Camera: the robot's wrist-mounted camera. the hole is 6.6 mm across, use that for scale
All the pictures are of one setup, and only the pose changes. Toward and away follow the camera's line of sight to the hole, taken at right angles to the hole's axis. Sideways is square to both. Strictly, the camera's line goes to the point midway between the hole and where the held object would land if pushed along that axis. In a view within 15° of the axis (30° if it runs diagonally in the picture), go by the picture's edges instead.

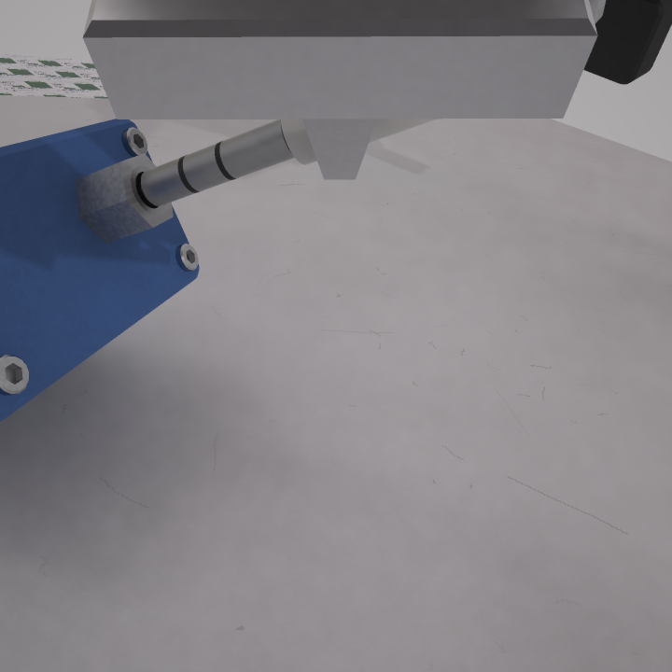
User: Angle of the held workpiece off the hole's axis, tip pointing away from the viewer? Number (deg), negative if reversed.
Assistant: 0
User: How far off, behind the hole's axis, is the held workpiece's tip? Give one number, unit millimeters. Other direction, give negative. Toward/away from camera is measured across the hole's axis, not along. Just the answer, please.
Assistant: 0
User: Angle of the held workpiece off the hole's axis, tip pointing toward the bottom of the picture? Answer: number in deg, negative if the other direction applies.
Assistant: 0
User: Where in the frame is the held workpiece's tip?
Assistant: (149, 189)
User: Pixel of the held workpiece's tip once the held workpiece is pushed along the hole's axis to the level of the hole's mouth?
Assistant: (148, 190)

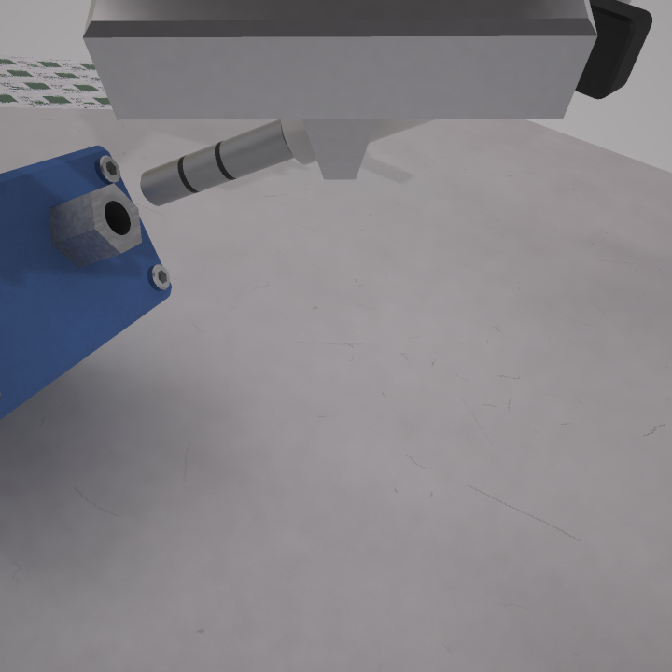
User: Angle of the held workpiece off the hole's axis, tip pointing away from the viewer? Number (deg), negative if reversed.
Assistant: 0
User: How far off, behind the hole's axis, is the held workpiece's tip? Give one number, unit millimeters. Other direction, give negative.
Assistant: -2
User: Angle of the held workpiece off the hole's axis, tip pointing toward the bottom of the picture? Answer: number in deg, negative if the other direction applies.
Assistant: 0
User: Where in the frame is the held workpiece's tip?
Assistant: (149, 189)
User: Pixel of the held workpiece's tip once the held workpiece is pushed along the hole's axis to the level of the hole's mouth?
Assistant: (103, 207)

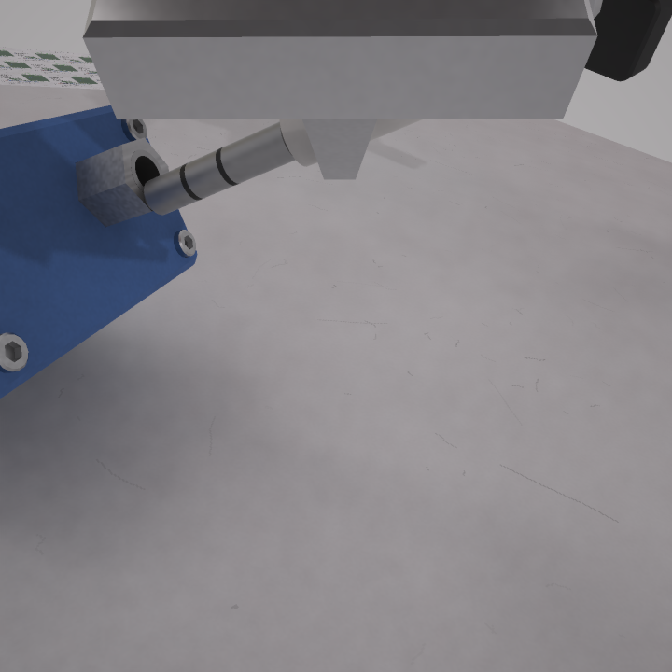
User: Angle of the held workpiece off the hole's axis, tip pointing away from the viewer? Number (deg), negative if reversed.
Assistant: 0
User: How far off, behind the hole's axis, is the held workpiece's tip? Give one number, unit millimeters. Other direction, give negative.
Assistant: -2
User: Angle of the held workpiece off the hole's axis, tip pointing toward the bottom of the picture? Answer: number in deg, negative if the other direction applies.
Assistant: 3
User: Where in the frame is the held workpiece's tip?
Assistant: (152, 199)
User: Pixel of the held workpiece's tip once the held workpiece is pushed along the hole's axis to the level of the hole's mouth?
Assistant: (151, 199)

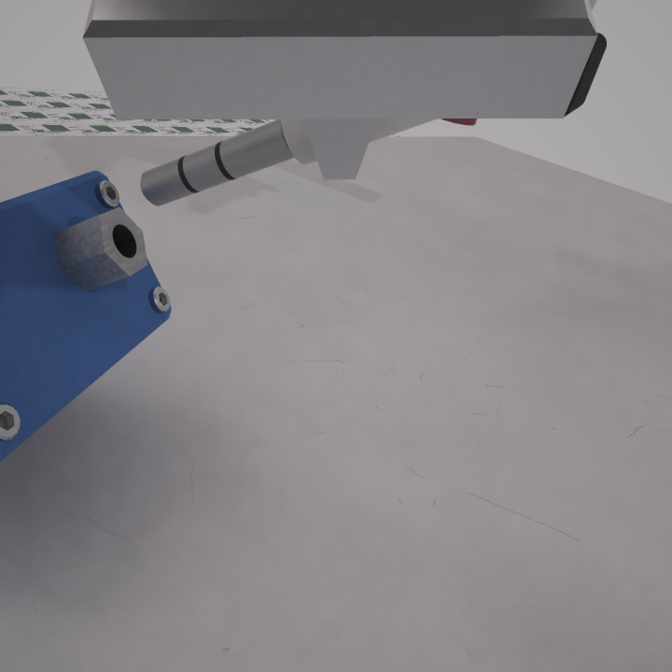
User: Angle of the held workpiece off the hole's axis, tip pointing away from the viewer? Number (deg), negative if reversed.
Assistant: 4
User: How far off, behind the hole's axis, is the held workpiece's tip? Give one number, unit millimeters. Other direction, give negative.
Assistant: -3
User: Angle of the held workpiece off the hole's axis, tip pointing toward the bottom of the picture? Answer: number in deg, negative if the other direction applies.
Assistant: -1
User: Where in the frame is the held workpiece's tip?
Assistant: (149, 189)
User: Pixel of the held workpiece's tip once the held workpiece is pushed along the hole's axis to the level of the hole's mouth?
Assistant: (100, 209)

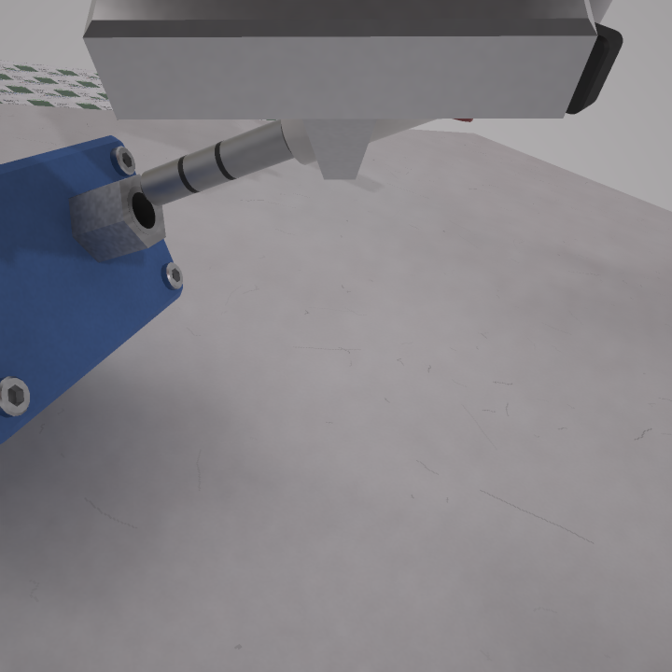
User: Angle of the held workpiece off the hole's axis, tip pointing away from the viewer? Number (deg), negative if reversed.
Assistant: 5
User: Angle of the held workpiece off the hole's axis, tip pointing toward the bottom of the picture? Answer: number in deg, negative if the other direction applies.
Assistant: 2
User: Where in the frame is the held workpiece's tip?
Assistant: (149, 189)
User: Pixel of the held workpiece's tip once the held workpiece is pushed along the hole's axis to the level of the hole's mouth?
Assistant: (140, 193)

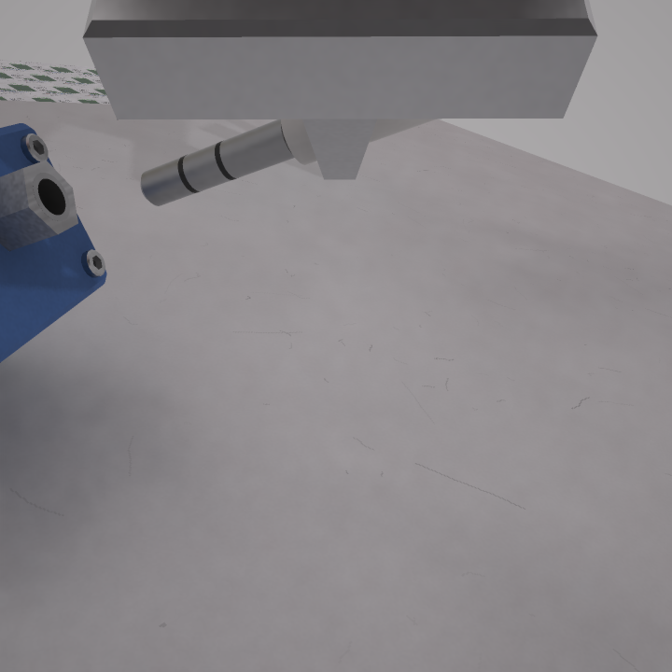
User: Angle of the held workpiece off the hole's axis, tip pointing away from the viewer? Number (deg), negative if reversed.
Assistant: 7
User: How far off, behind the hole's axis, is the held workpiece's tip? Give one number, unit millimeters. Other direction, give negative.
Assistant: 4
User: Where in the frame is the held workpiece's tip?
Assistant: (149, 189)
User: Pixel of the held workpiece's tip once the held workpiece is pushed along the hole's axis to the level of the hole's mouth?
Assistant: (75, 216)

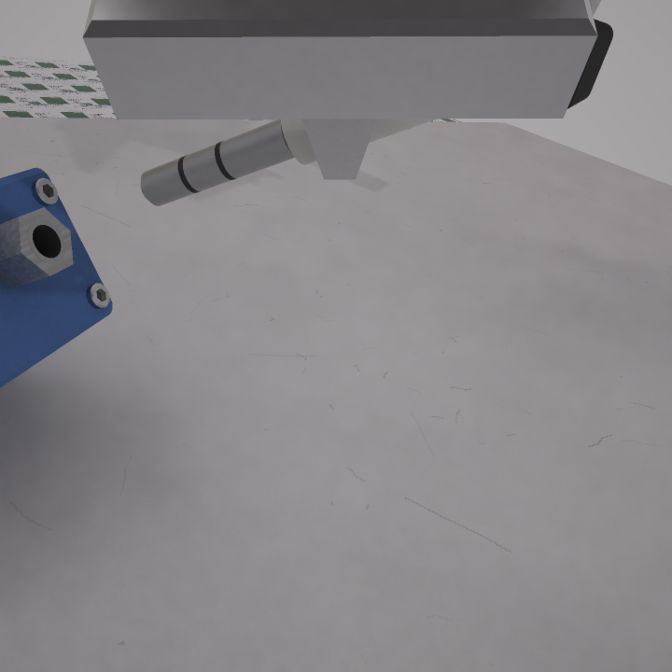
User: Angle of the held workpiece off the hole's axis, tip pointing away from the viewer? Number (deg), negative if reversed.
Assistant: 0
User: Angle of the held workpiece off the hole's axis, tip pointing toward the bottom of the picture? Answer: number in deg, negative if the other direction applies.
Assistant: 0
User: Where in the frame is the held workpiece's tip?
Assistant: (149, 189)
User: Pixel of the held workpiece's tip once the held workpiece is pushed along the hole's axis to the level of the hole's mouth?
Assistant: (44, 229)

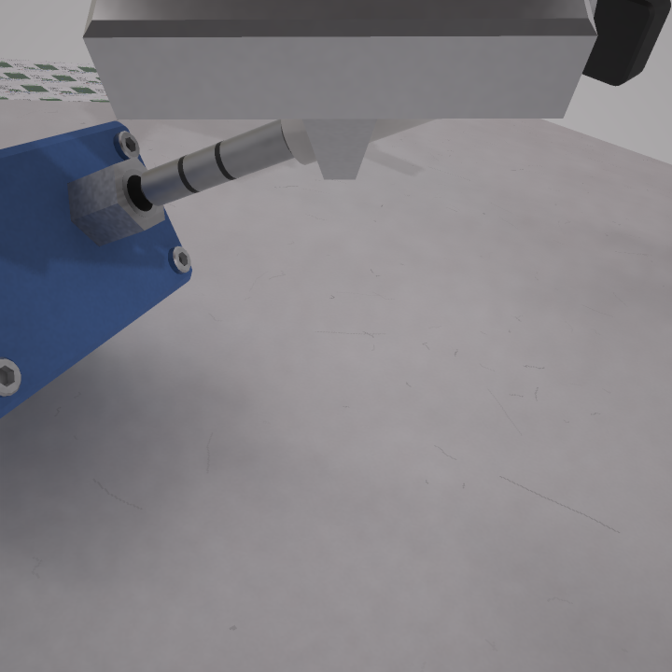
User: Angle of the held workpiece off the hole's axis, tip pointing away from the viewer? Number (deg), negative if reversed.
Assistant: 0
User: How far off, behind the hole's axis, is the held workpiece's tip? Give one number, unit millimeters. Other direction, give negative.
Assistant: 0
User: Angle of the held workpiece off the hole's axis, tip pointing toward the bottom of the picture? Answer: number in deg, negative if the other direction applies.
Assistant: 0
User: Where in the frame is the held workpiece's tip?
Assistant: (149, 189)
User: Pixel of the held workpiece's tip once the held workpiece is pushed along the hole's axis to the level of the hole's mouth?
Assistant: (140, 193)
